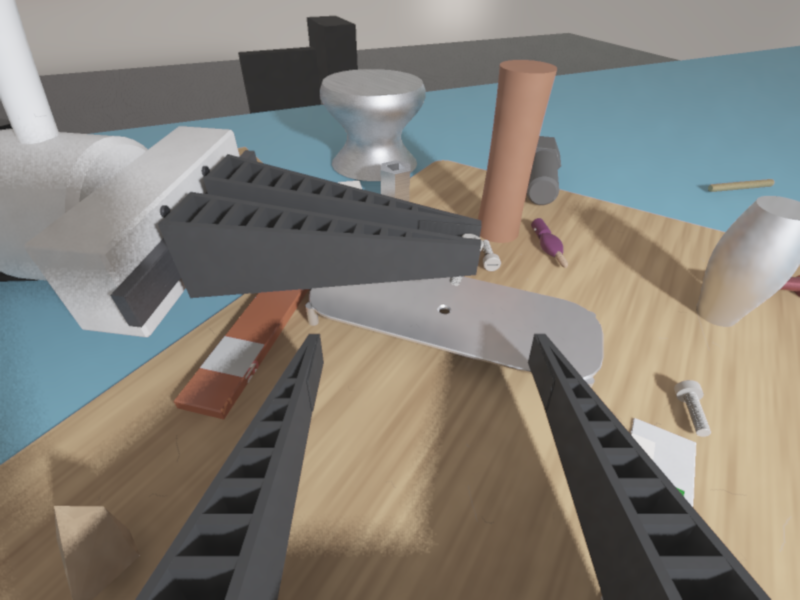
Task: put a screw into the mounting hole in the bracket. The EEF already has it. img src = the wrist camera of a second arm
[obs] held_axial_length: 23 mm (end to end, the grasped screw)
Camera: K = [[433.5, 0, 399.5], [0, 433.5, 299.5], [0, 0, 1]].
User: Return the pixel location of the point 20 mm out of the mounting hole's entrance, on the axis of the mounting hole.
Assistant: (448, 276)
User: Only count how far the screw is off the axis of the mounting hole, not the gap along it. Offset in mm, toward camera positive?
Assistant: 1 mm
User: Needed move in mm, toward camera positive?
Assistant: -1 mm
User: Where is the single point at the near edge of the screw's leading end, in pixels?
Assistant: (454, 285)
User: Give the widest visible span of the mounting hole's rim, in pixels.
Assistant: 11
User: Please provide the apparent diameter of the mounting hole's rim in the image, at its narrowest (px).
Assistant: 7
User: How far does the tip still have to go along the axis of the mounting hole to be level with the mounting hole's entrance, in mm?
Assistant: 18 mm
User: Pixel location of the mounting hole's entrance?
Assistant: (444, 309)
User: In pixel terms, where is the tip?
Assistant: (454, 282)
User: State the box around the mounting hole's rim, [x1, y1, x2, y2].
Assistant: [438, 306, 450, 313]
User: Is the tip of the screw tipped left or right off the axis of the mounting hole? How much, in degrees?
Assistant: Hard to tell from this view: probably between 19° left and 10° right. I'd look again from closer, or from another side.
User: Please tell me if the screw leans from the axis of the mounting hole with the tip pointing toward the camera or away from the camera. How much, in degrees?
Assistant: Can't tell exactly from this view: probably between 13° toward and 17° away. A closer look or another angle would help.
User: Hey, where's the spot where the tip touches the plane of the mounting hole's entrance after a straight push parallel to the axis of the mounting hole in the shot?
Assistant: (450, 312)
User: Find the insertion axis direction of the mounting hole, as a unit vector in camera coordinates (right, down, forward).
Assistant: [-0.02, 0.76, 0.65]
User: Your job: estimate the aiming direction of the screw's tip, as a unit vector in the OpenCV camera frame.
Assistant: [-0.27, 0.75, 0.60]
